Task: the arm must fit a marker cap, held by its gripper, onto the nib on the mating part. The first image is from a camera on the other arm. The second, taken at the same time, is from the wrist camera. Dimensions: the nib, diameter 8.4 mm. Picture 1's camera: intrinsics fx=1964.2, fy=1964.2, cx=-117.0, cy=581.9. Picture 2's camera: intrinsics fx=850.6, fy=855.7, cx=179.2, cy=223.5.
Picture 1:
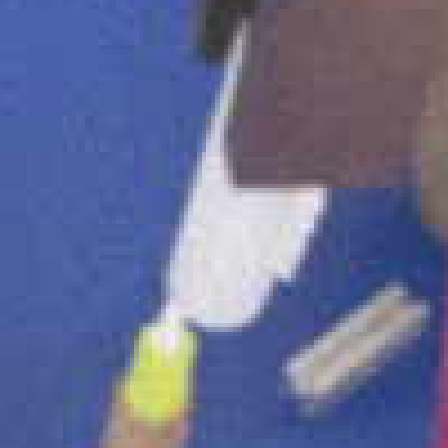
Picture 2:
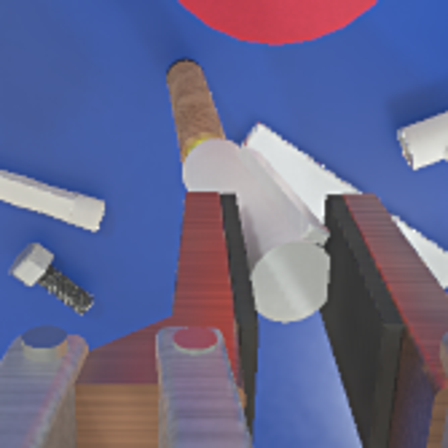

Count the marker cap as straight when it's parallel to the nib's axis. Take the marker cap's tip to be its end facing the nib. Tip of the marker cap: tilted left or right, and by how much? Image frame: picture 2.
Left by 8°

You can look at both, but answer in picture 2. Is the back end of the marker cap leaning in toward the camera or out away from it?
away

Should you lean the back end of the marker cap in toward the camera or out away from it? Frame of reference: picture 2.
toward

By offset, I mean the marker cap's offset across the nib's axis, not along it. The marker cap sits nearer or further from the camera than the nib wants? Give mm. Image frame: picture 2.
Nearer, 4.9 mm.
